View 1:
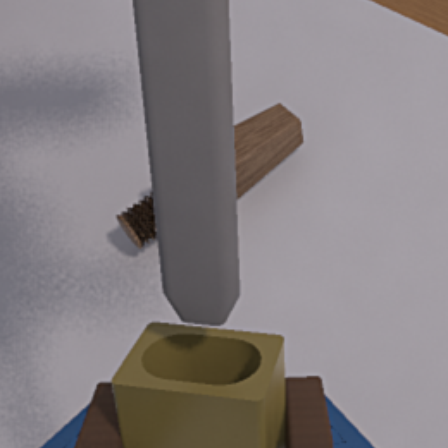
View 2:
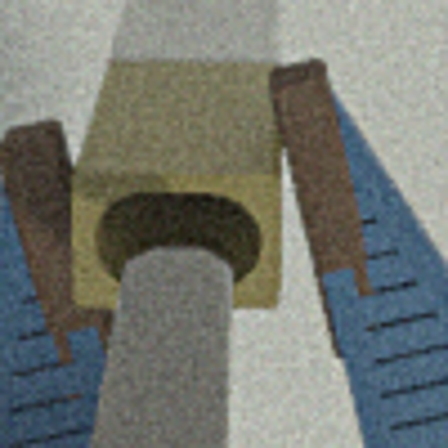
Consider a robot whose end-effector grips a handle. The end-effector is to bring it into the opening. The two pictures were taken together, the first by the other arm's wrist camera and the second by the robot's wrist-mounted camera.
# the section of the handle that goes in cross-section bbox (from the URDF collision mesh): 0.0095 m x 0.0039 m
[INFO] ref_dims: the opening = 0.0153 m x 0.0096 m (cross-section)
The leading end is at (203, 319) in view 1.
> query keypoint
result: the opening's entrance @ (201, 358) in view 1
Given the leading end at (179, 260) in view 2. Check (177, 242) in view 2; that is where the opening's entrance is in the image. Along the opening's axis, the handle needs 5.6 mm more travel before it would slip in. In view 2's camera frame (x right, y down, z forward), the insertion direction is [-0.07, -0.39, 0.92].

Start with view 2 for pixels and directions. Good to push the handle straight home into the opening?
Yes. It's lined up and straight, so push it straight in.
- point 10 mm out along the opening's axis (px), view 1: (195, 291)
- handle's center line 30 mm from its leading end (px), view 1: (186, 77)
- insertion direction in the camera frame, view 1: [-0.01, 0.88, 0.48]
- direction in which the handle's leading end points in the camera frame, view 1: [-0.02, 0.88, 0.48]
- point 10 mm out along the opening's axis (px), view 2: (171, 285)
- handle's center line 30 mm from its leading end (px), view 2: (162, 416)
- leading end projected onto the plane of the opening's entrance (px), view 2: (182, 236)
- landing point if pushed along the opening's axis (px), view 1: (206, 355)
